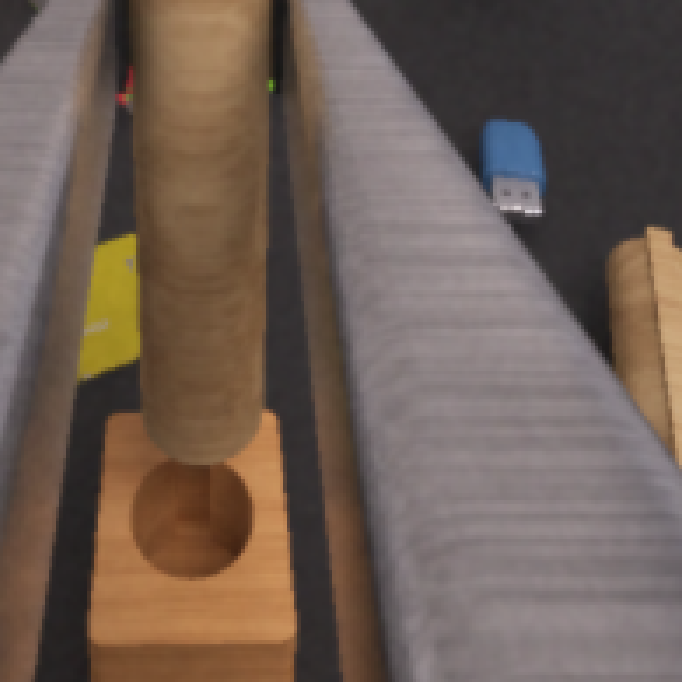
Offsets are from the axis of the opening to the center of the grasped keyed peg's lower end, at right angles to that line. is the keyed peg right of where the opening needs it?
yes

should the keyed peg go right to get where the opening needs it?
no

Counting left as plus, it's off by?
-1.7 mm

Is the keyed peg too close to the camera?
No.
